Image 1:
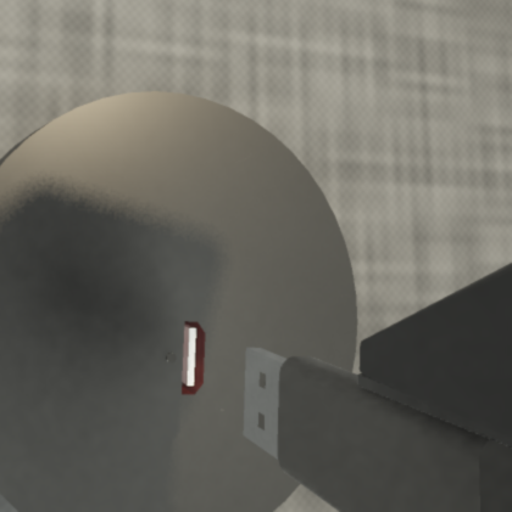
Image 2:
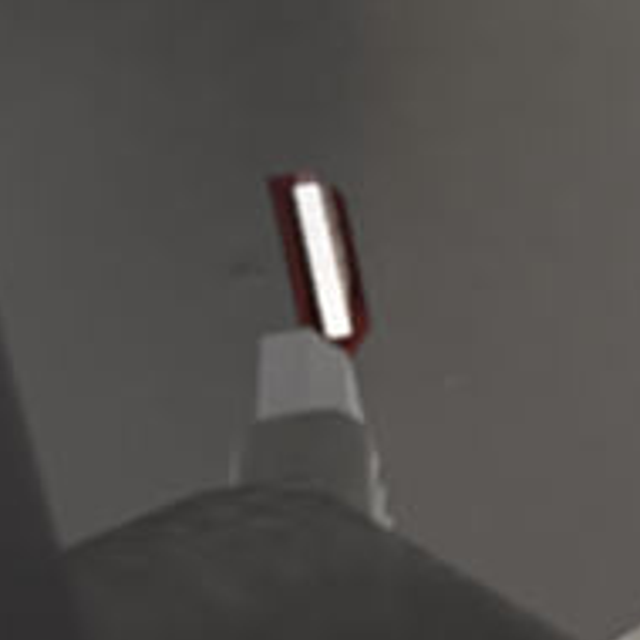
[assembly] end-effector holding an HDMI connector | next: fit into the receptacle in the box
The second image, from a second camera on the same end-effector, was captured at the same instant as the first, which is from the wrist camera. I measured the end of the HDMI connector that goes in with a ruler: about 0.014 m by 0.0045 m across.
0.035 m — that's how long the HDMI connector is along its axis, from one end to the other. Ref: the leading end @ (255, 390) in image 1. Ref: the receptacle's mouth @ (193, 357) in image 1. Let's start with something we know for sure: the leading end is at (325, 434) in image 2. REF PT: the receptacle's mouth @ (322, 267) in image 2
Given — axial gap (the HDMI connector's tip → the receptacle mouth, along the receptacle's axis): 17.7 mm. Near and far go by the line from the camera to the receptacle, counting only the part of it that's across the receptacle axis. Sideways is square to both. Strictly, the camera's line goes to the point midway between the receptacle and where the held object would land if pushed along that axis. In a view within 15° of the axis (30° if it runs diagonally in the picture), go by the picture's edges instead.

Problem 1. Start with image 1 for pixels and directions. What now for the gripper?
It's lined up and straight, so slide it straight in.
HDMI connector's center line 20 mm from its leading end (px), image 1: (365, 450)
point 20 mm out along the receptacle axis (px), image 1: (264, 395)
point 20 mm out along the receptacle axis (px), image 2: (323, 461)
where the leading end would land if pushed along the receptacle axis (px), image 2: (324, 266)
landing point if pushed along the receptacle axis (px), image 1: (194, 357)
